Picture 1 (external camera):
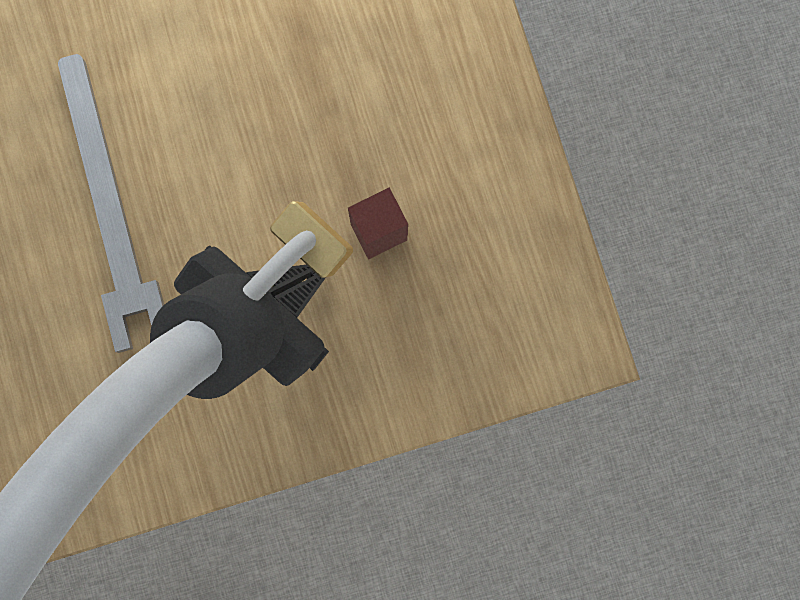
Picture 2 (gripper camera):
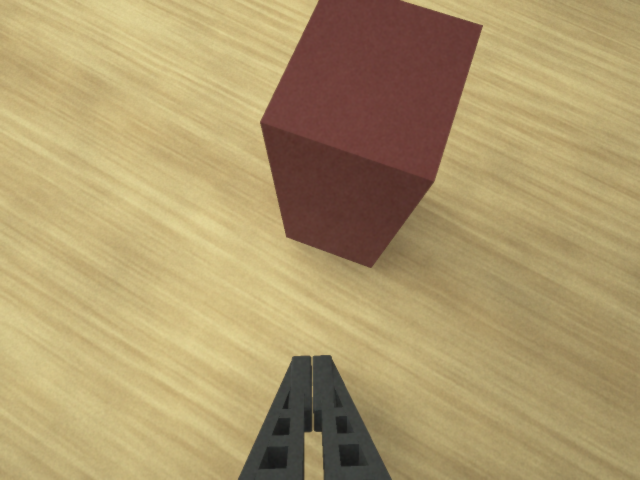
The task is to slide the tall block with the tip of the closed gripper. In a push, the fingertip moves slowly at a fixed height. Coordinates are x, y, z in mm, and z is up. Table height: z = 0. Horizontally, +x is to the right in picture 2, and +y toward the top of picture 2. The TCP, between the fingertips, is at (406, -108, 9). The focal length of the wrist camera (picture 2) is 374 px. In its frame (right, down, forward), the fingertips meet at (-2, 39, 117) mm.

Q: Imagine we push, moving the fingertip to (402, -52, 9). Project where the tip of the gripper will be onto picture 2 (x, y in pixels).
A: (303, 199)

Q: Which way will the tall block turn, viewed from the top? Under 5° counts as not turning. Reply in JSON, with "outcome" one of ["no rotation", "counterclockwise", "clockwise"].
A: {"outcome": "clockwise"}

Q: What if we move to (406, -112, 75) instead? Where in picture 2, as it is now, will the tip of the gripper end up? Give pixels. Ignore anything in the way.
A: (312, 416)
